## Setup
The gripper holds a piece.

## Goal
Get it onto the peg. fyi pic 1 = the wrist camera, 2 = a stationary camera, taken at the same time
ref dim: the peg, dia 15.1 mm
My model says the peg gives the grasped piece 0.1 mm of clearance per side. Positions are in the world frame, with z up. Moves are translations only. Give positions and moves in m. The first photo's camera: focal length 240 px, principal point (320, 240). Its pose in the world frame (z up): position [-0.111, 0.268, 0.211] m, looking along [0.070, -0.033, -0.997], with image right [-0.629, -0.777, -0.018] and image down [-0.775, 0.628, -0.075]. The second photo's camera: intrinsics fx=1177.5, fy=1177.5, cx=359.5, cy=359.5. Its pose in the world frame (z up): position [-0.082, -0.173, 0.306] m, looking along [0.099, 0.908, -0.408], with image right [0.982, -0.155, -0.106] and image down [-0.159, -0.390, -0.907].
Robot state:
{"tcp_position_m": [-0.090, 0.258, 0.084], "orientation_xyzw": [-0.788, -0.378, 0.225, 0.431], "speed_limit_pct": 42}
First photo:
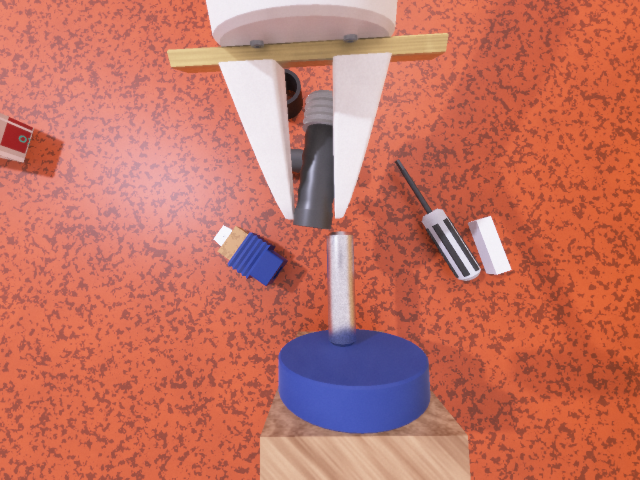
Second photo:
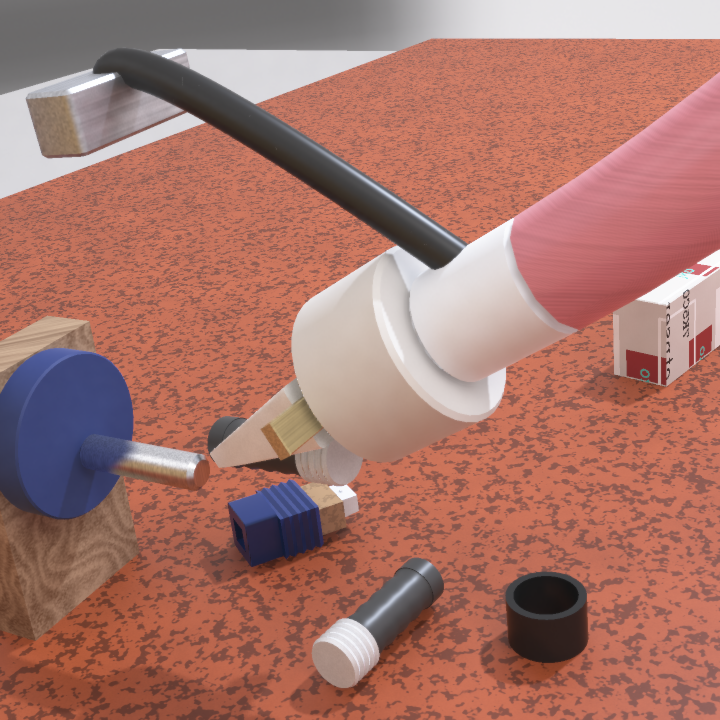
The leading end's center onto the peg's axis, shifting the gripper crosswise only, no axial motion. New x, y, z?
[-0.099, 0.246, 0.077]
